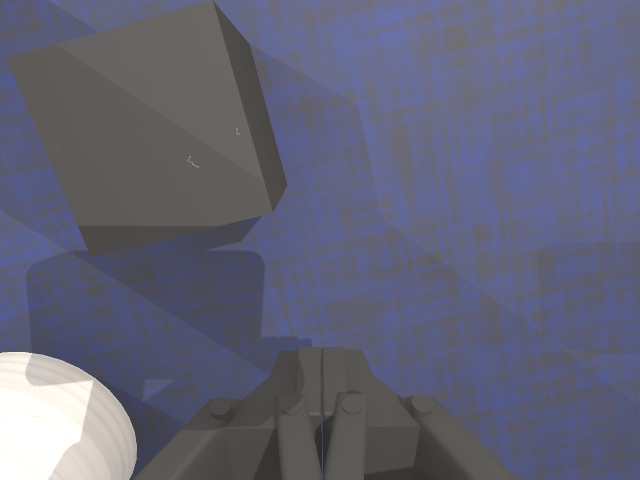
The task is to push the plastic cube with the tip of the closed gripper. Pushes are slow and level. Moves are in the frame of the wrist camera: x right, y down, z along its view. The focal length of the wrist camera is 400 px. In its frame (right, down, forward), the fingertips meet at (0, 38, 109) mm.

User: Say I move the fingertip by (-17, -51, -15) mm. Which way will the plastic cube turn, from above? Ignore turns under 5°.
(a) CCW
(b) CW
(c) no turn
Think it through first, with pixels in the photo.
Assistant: The push goes from (321, 378) to (248, 182).
In the photo, it goes mostly up.
The center of mass is at (180, 136). Projected to the push's height, it's at (156, 138).
The push's line passes right of the center of mass.
Pushing up, right of the center of mass, turns it counterclockwise.
Answer: a

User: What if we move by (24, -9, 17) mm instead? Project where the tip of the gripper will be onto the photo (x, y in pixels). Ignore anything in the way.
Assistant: (397, 330)

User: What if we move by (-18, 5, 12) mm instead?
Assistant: (260, 379)

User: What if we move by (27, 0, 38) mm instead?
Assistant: (393, 342)

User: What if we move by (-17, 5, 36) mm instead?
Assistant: (273, 358)

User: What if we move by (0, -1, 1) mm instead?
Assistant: (321, 373)
